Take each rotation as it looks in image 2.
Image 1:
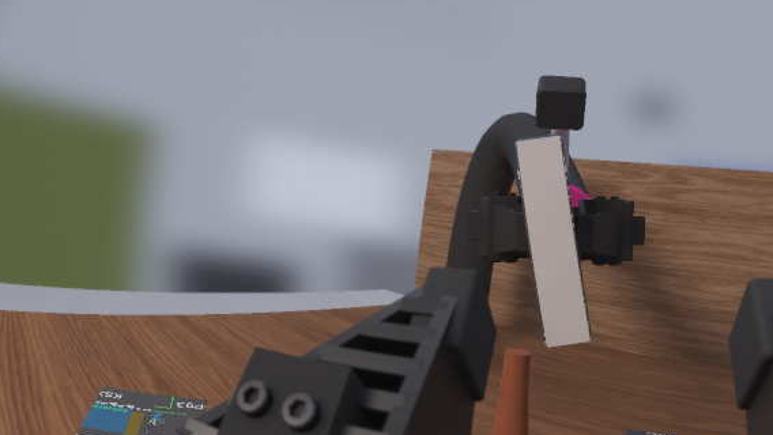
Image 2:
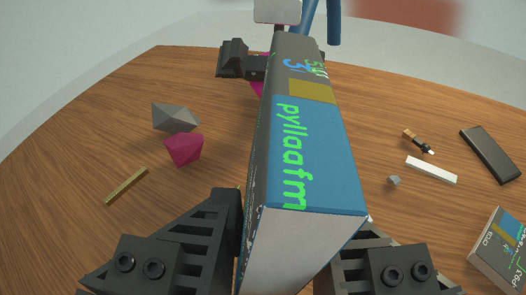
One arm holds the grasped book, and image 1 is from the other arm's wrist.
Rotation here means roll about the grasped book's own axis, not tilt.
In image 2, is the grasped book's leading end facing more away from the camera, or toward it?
away
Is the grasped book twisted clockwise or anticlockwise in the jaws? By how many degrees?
10 degrees clockwise
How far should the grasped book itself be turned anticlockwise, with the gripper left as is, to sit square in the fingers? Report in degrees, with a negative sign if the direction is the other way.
+10
